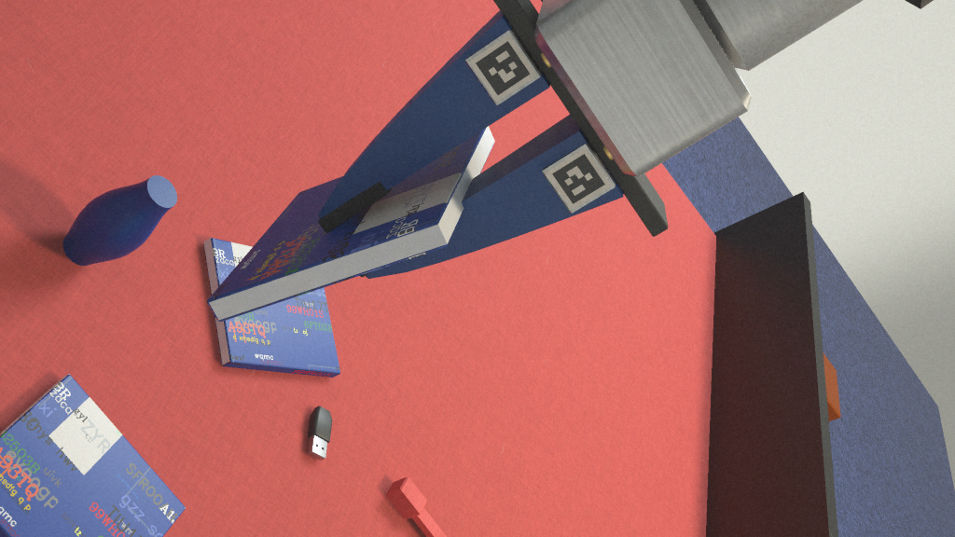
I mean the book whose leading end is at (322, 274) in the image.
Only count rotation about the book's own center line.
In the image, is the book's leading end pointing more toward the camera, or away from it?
Toward

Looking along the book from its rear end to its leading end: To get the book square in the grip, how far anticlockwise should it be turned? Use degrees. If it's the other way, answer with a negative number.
-12

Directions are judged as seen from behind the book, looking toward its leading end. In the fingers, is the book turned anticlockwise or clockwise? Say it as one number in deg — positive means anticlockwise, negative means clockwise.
+12
